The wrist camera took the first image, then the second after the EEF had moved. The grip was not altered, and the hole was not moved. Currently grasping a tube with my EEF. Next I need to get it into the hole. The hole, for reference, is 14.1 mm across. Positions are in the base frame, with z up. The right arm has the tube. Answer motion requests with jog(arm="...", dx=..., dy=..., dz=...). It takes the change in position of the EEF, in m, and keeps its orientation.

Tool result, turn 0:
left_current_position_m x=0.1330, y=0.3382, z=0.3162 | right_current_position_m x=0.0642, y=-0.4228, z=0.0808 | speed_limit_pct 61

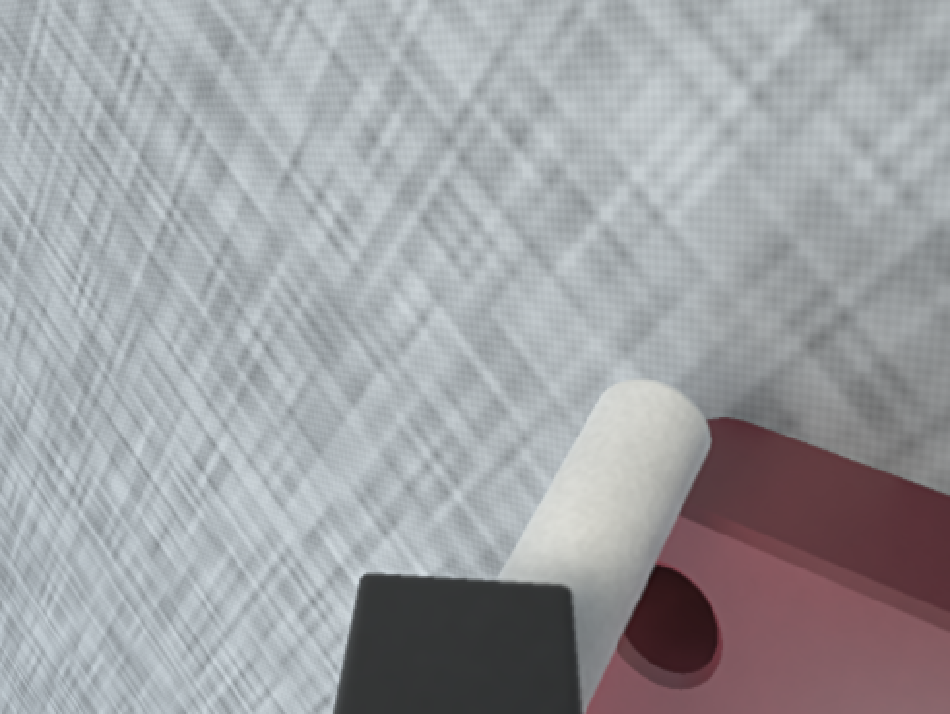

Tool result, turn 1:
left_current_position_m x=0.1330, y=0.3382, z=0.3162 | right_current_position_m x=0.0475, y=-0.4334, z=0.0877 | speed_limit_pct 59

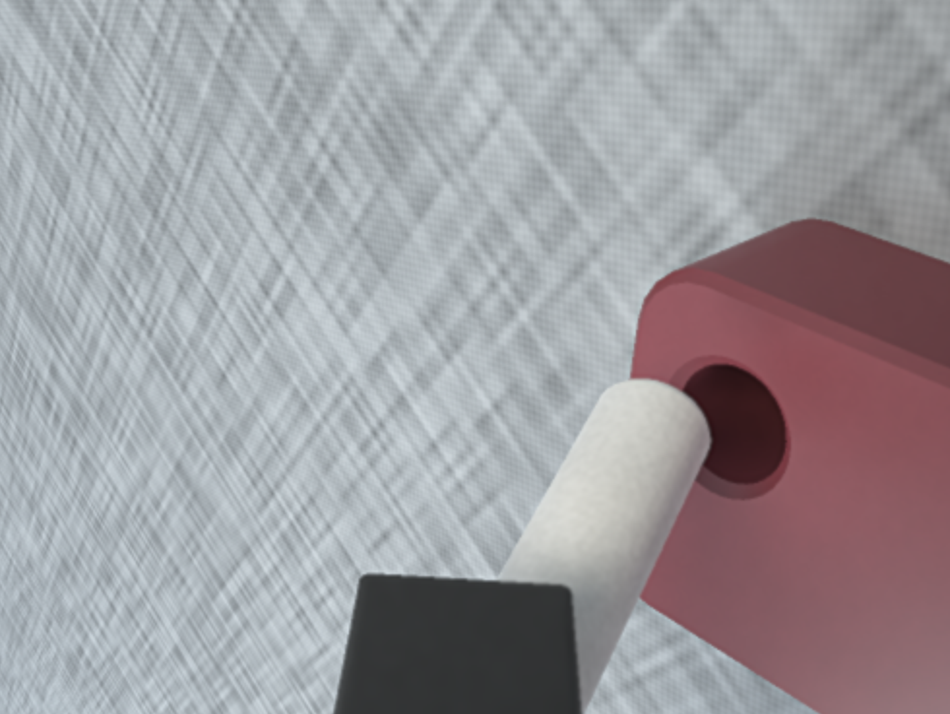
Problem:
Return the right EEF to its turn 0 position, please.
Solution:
jog(arm="right", dx=0.0167, dy=0.0106, dz=-0.0069)

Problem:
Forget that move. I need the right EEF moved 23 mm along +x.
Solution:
jog(arm="right", dx=0.0230, dy=0.0000, dz=0.0000)

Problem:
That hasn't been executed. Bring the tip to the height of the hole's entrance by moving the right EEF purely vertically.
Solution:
jog(arm="right", dx=0.0000, dy=0.0000, dz=-0.0118)
